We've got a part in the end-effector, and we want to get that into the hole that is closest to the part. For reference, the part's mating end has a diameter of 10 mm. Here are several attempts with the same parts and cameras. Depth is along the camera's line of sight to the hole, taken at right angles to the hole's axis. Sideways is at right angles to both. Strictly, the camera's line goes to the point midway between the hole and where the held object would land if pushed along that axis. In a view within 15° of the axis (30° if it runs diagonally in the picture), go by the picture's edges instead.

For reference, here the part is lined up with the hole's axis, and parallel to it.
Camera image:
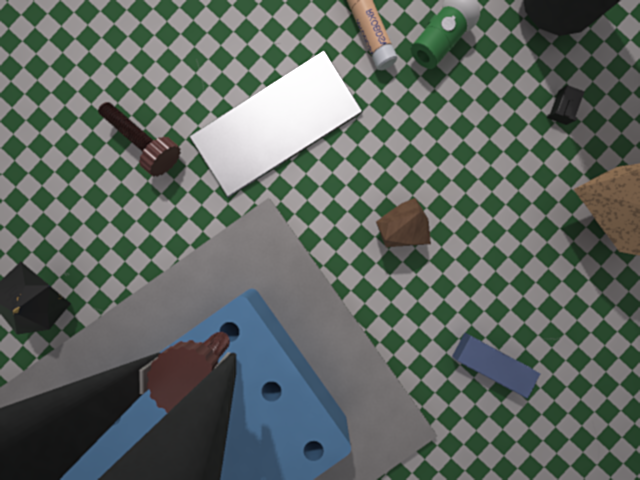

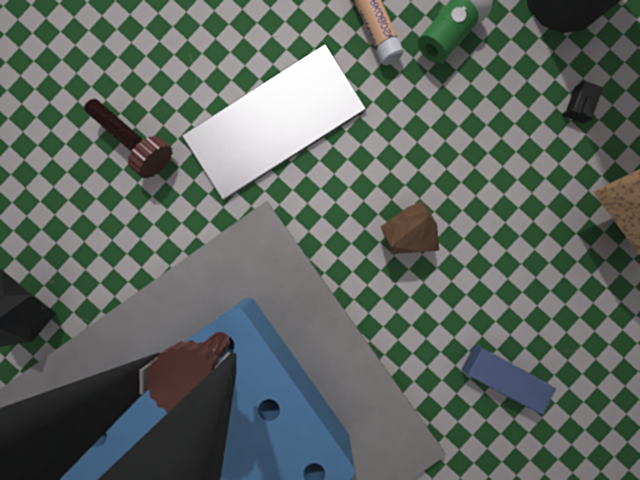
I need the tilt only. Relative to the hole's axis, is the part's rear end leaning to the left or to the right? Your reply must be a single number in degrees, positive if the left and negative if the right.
0
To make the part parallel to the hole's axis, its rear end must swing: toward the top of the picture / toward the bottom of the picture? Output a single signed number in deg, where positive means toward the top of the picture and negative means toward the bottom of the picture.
0
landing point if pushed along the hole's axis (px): [222, 339]

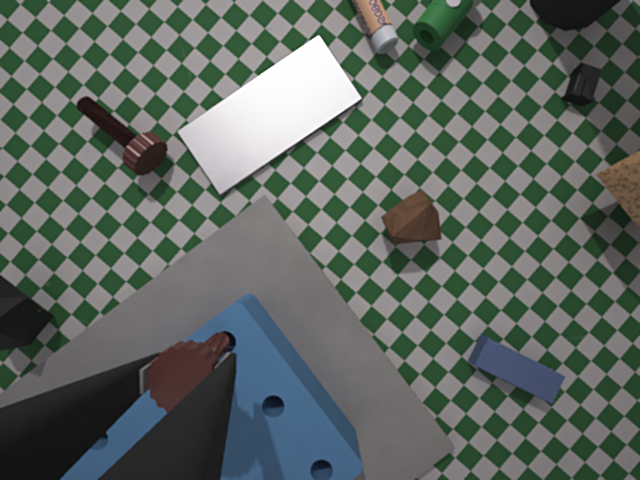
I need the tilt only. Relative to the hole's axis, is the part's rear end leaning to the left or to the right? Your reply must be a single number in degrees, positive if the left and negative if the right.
0
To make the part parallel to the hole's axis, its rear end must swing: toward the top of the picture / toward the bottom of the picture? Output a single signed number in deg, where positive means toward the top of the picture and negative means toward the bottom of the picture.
0
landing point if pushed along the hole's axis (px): [220, 341]

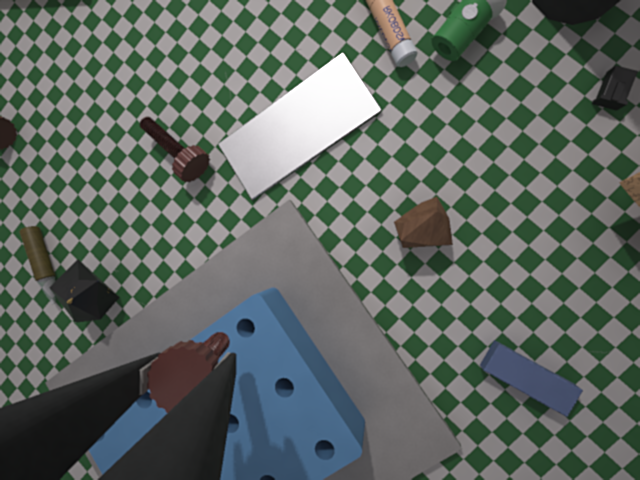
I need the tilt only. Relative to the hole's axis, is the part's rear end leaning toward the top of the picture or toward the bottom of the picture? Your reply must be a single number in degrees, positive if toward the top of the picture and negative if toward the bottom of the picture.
-6
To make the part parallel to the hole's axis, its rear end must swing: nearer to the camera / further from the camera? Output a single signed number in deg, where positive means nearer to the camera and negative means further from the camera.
-9
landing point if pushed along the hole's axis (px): [242, 327]

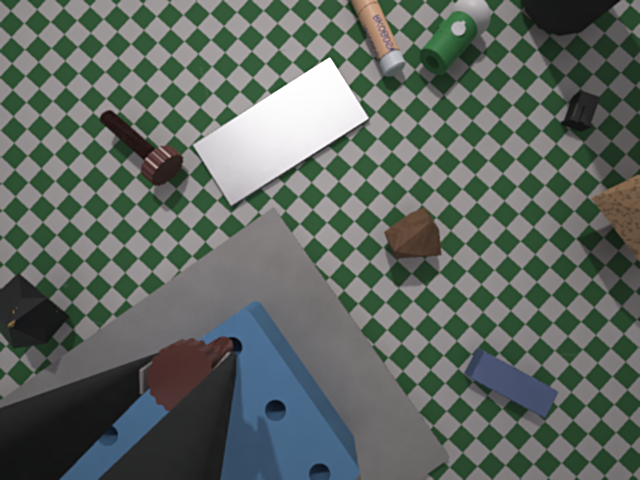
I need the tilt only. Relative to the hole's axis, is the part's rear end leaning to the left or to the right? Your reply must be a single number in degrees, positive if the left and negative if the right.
1
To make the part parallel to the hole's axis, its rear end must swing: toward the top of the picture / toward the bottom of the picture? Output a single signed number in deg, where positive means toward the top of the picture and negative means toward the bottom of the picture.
-3
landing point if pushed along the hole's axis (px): [229, 340]

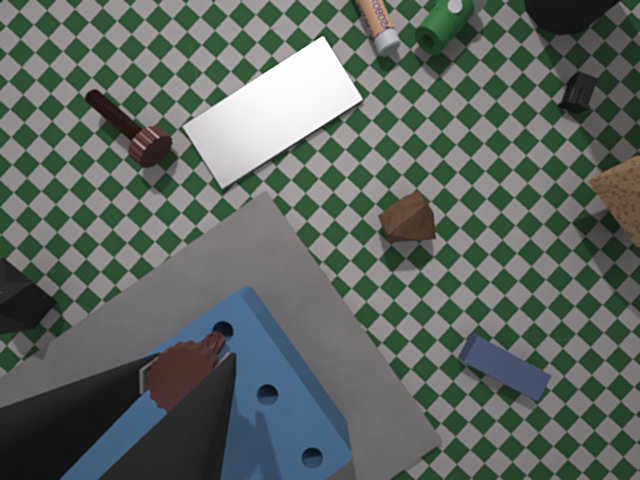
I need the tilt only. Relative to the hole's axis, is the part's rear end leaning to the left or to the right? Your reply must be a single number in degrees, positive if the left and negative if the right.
-3
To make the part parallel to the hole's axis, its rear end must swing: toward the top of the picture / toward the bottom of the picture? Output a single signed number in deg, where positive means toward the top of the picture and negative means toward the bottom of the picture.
0
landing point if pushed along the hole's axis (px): [219, 337]

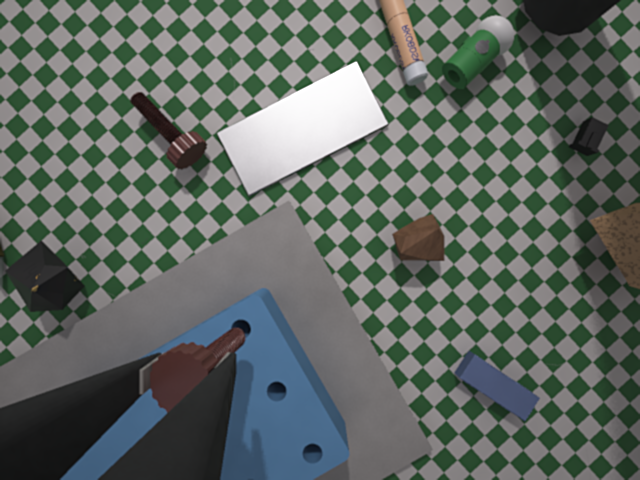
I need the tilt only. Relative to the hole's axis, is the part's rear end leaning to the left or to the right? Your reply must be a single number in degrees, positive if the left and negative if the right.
10
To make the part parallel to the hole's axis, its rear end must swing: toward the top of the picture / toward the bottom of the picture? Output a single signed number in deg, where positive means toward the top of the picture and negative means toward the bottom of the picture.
4
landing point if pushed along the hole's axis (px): [245, 326]

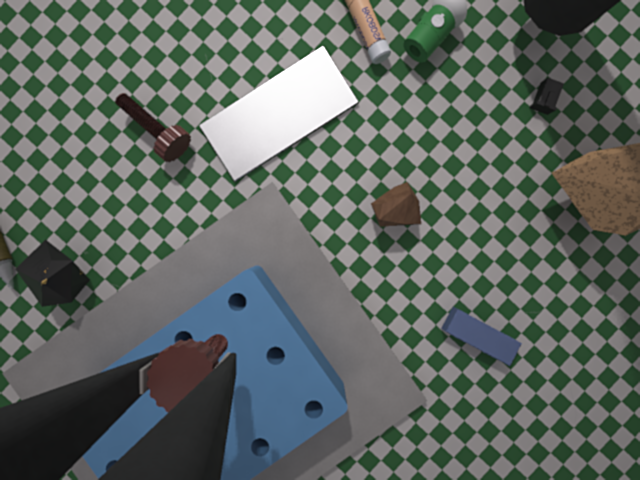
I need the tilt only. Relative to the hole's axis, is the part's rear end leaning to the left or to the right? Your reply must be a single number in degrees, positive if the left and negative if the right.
-1
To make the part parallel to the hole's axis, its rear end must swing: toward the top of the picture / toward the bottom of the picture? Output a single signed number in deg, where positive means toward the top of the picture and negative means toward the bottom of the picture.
-2
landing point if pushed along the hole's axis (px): [236, 324]
